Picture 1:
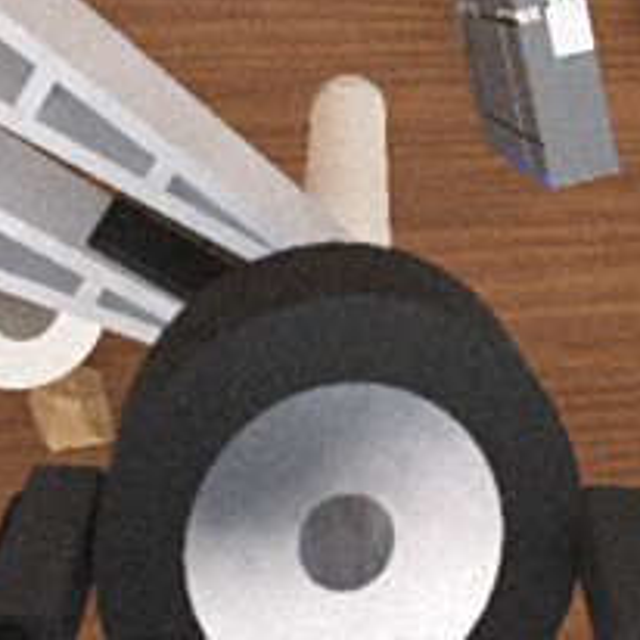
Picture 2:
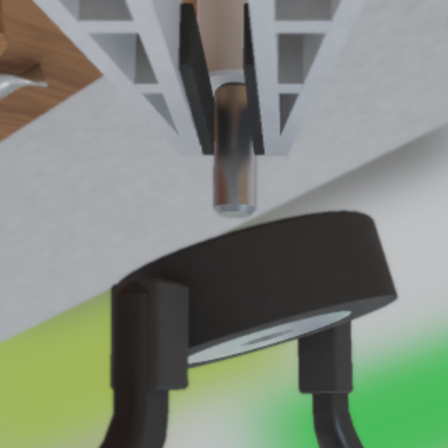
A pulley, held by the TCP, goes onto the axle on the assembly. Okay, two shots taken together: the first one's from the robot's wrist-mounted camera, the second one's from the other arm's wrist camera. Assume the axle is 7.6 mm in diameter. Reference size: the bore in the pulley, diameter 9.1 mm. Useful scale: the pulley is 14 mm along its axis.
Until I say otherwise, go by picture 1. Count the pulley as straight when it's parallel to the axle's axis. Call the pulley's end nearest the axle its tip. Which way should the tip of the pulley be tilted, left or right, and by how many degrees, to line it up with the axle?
Right, 7.7 degrees

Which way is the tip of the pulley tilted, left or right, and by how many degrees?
Left, 7.7 degrees

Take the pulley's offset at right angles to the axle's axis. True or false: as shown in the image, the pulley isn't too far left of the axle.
False

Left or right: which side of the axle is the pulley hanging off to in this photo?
left

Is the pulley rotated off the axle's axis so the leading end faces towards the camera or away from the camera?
away

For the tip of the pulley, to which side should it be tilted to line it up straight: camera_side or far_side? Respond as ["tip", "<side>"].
["tip", "camera_side"]

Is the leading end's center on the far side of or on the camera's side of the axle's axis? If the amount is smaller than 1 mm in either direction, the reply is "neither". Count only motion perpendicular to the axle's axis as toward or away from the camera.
camera's side

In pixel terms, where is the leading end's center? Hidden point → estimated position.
(330, 451)

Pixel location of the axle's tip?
(337, 411)

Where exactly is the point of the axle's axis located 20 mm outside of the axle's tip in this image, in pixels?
(332, 577)

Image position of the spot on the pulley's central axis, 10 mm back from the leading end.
(341, 512)

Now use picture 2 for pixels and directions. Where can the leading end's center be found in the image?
(242, 257)

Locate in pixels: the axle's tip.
(234, 214)

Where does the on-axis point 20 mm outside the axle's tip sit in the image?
(233, 331)

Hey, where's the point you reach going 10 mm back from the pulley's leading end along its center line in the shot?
(259, 314)

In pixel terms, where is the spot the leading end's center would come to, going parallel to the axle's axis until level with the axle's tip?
(243, 212)

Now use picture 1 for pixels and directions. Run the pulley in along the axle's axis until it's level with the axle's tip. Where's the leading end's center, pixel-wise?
(332, 395)

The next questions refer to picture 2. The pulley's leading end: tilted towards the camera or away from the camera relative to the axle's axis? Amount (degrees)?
away, 1.4 degrees

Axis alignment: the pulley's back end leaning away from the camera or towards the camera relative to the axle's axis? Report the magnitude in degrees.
towards, 1.4 degrees
